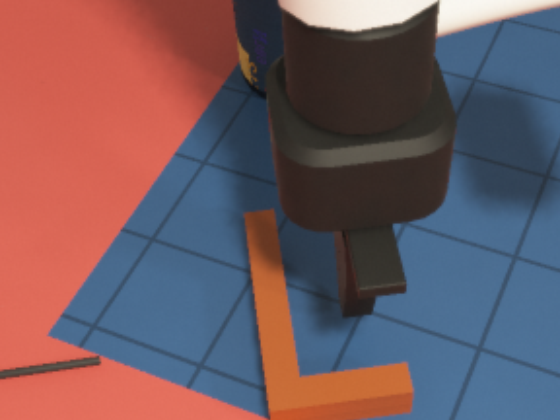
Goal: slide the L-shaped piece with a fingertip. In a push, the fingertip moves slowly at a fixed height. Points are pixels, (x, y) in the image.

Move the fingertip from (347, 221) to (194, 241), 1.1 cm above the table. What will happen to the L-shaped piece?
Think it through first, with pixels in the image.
In the image, it goes mostly left.
The center of mass is at (296, 336).
The push's line passes above the center of mass.
Pushing left, above the center of mass, turns it counterclockwise.
Answer: It slides, and turns counterclockwise by about 30° (seen from above).
